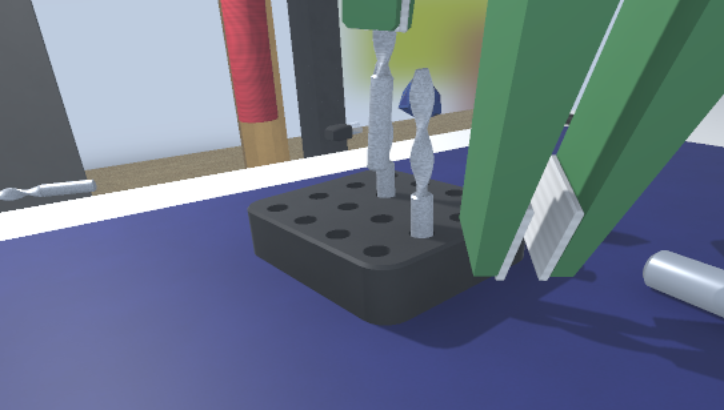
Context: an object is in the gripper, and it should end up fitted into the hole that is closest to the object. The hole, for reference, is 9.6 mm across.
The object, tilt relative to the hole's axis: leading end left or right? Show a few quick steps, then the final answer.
Leading end at (377,169)
30 mm back along its center line: (381,85)
If it were straight, that would be at (374,85)
The difference has a component of 7.7 px right
At about 2.84 px/mm, that's 7.7 / 2.84 = 2.7 mm
Its top leans asin(2.7 / 30) = 5° that way, so its leading end points left
Final answer: Left
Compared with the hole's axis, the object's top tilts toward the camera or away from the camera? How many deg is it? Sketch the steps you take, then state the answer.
If it were straight, the object would be seen about 75° from end-on
It's seen about 76° from end-on
Its top leans 76 - 75 = 1° away from the camera, so its leading end points toward the camera
Final answer: Away, 1°
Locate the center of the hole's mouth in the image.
(382,218)
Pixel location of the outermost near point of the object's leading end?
(377,171)
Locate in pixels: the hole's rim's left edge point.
(370,219)
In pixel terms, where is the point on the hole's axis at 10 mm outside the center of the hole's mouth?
(381,194)
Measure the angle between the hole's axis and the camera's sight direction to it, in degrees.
69°
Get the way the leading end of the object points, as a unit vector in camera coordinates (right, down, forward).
[-0.04, 0.90, 0.43]
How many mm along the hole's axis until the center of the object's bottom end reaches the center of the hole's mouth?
20.0 mm
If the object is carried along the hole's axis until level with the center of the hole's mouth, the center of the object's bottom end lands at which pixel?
(379,218)
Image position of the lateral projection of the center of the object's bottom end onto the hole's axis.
(380,169)
